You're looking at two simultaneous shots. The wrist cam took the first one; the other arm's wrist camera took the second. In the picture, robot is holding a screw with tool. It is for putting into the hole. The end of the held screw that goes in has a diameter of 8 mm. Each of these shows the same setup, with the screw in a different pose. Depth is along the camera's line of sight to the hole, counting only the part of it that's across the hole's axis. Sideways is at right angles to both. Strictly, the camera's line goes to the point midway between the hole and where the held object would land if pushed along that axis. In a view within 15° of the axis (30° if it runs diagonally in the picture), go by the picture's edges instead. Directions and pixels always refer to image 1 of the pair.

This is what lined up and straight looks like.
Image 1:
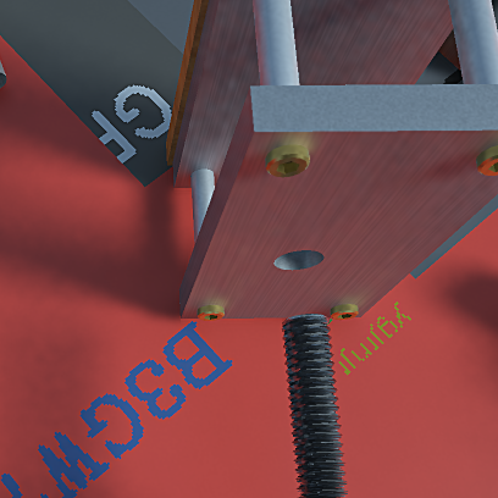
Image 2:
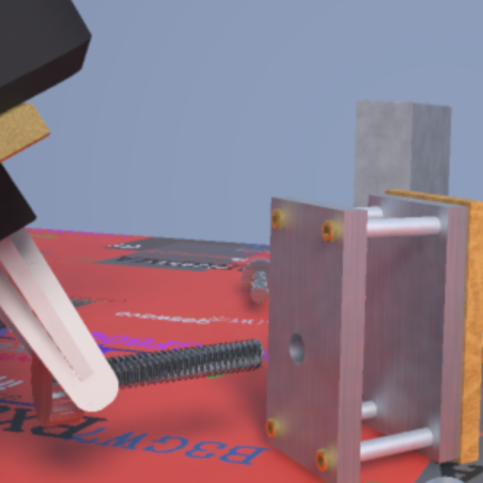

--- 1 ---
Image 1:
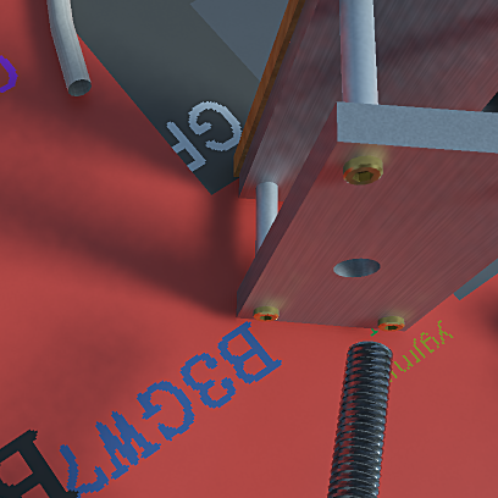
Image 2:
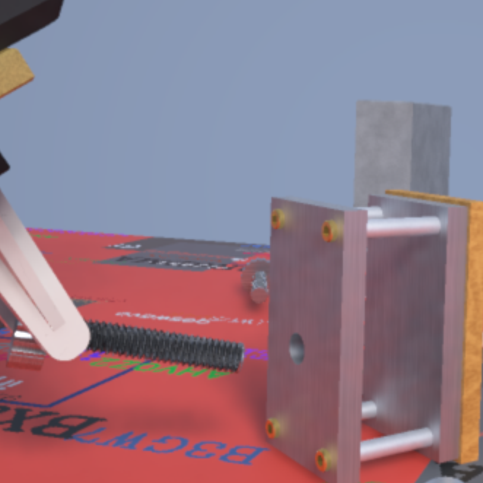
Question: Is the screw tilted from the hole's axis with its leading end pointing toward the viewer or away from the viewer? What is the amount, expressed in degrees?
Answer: 17° away

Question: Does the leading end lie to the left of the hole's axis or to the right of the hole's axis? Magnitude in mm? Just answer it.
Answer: 1.7 mm right

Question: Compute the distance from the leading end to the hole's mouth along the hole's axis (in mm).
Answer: 16.8

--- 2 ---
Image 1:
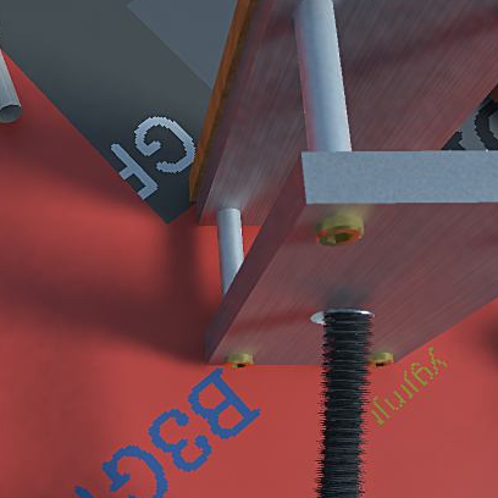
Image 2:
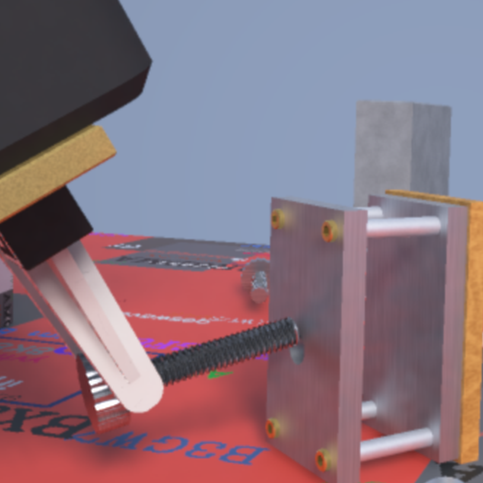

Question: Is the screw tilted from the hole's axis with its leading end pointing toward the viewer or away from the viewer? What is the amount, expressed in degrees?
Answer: 9° toward

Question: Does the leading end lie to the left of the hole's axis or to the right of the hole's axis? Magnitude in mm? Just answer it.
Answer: 1.8 mm right

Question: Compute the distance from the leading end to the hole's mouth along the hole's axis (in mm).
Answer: 1.2

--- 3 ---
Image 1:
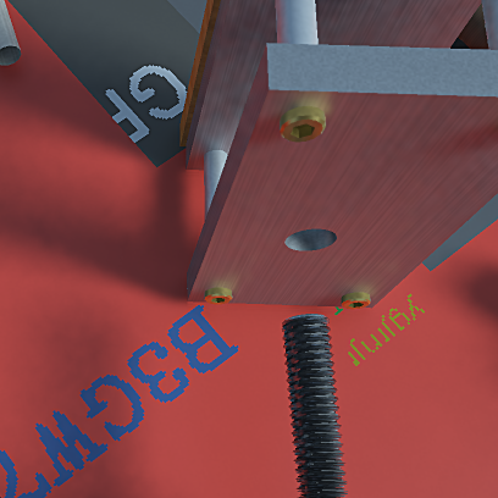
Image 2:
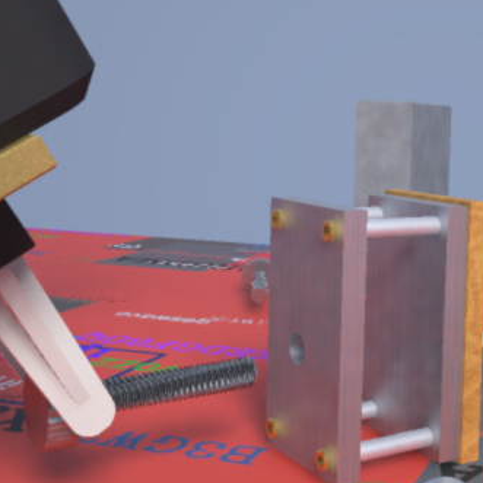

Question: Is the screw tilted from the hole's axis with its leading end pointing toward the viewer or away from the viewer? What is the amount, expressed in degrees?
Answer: 1° toward

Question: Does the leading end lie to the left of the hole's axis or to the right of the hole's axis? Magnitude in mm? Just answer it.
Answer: 1.7 mm left

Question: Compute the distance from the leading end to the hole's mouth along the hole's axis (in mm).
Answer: 12.9

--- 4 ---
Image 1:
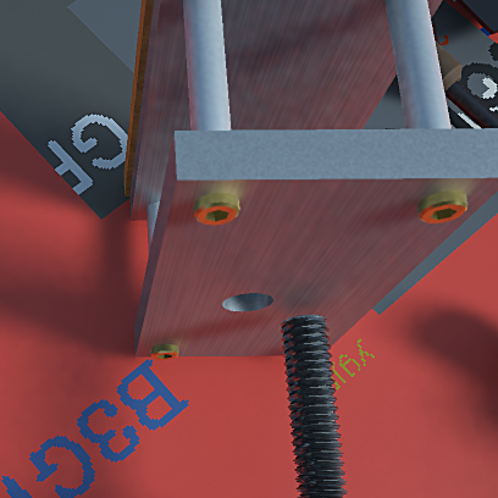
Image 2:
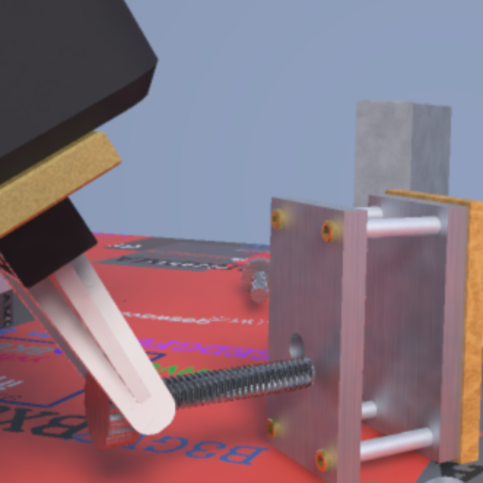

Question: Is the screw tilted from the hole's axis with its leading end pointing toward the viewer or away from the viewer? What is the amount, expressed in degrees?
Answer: 0°

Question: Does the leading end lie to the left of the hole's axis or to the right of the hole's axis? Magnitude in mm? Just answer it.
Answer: 8.8 mm right

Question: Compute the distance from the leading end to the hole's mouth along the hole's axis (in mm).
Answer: 2.2

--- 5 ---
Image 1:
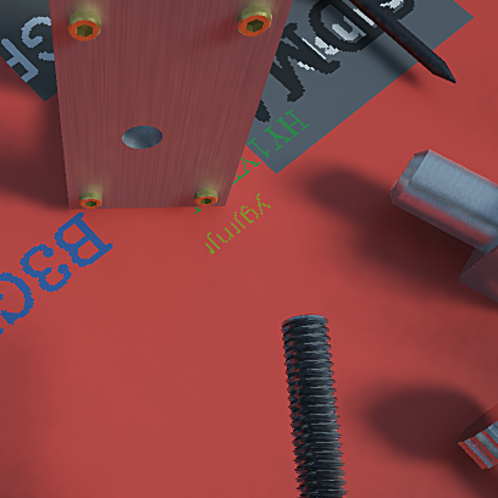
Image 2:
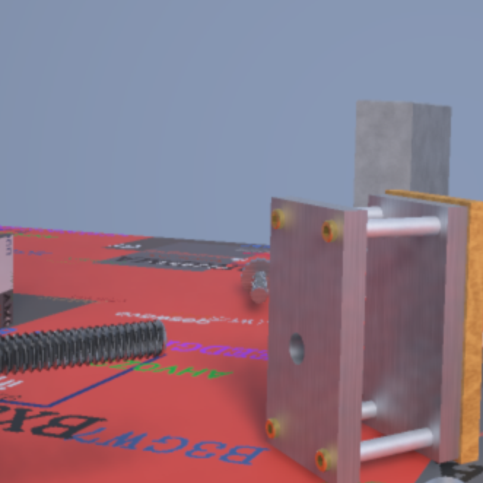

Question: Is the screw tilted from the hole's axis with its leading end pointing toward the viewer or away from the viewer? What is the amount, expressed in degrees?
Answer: 0°

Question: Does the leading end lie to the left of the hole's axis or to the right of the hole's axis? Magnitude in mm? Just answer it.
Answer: 27.4 mm right

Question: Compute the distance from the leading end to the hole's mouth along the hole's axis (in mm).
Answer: 45.8
